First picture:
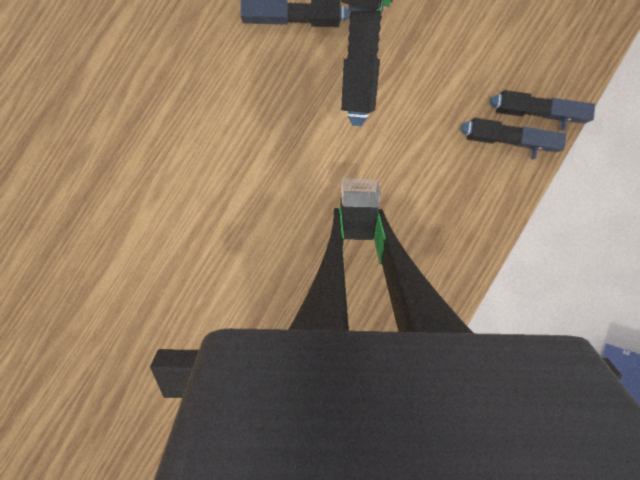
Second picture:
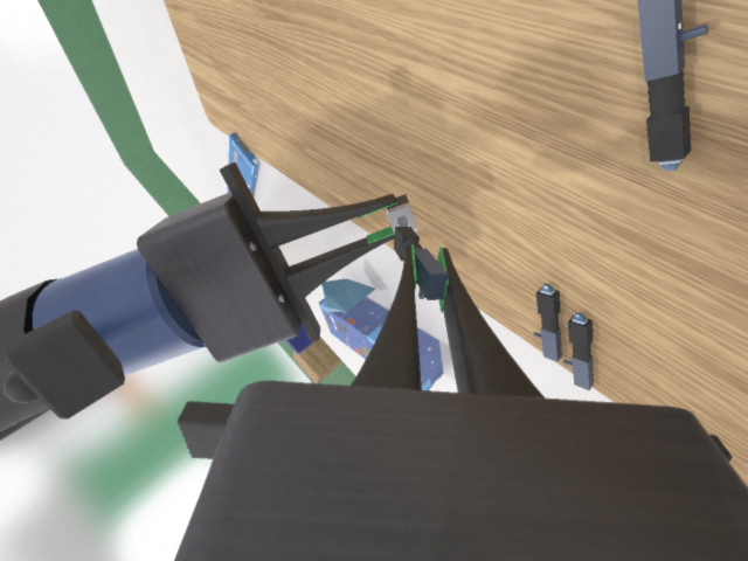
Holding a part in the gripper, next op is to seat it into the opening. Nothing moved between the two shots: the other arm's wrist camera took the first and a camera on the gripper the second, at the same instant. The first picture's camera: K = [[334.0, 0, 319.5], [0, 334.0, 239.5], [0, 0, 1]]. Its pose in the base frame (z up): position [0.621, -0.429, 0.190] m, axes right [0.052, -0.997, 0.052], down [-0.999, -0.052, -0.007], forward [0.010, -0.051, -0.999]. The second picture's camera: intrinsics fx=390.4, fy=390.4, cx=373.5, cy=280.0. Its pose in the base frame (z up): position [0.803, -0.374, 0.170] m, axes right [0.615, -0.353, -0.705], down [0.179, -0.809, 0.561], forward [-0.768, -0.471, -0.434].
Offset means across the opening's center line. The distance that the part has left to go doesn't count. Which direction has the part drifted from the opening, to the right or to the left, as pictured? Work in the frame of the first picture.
It has drifted to the left.

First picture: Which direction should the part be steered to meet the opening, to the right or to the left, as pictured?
It should be steered to the right.

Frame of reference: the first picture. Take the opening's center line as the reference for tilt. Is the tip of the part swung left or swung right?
It's swung right.

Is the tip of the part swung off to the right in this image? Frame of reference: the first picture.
Yes.

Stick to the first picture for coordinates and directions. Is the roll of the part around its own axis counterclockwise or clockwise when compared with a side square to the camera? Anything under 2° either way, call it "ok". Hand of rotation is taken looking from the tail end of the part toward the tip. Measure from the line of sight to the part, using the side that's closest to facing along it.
clockwise

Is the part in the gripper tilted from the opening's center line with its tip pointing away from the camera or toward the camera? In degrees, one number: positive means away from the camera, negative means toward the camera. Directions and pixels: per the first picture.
-9

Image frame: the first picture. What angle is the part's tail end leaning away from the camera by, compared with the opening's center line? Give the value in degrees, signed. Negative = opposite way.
9

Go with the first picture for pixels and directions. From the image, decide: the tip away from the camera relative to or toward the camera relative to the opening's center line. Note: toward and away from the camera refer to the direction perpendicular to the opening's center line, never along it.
toward

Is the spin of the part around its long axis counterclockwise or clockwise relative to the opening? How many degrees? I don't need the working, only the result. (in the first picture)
23° clockwise
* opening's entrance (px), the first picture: (361, 186)
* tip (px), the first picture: (357, 125)
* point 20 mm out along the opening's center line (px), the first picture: (366, 140)
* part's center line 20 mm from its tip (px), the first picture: (361, 63)
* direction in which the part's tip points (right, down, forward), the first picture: [-0.02, 0.86, 0.50]
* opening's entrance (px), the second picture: (402, 222)
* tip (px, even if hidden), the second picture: (399, 234)
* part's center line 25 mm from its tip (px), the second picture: (412, 252)
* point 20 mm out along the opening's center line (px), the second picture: (405, 236)
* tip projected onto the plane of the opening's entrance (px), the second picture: (396, 216)
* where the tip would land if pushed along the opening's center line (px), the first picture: (350, 188)
